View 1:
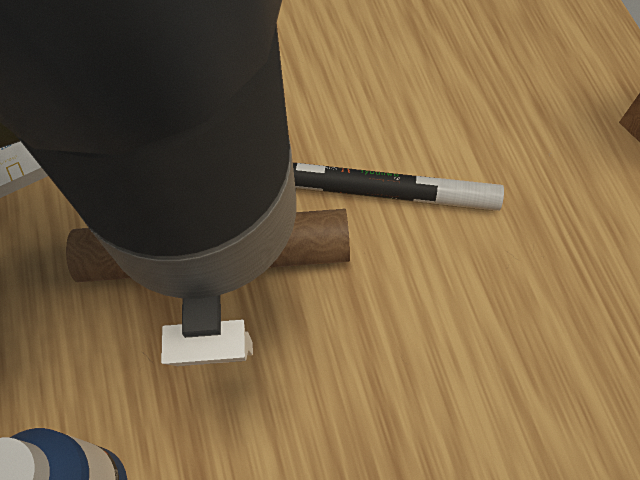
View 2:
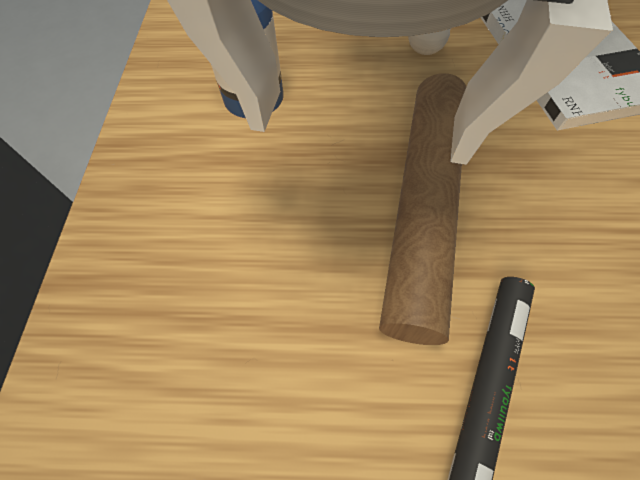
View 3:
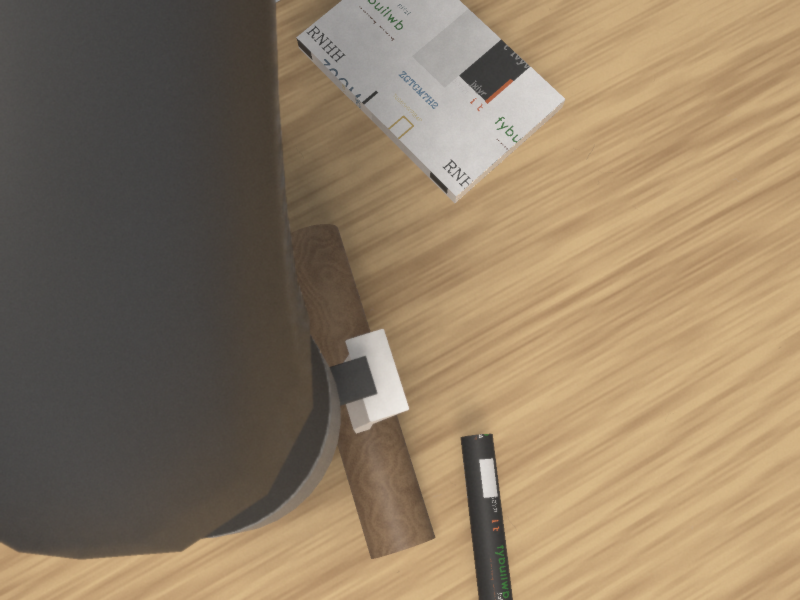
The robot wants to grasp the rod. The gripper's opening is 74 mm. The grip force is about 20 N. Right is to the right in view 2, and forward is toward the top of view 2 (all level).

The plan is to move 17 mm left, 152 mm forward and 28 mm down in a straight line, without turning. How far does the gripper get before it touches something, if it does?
About 72 mm
